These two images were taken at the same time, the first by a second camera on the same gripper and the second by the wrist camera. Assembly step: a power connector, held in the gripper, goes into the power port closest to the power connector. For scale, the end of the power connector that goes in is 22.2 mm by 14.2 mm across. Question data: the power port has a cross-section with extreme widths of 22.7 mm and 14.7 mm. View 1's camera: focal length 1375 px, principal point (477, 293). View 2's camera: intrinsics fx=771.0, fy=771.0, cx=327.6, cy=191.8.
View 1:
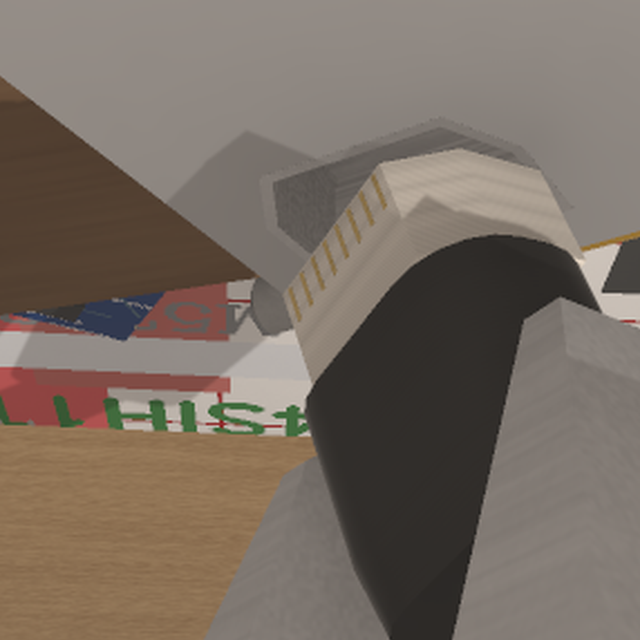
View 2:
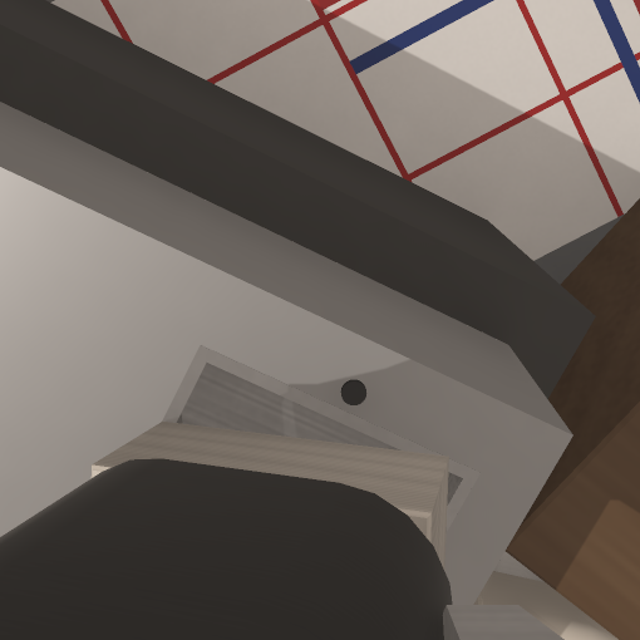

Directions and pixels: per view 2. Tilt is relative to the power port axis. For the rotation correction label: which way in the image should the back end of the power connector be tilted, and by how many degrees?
Right, 17°
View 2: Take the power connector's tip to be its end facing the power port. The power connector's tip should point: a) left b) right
a
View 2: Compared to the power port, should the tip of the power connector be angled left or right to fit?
Left.
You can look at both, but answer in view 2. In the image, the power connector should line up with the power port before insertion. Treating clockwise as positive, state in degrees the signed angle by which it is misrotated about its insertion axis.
-26°
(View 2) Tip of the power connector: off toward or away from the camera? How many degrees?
Away, 10°
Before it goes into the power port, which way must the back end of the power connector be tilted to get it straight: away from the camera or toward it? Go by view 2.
The back end must be tilted 10° away from the camera.
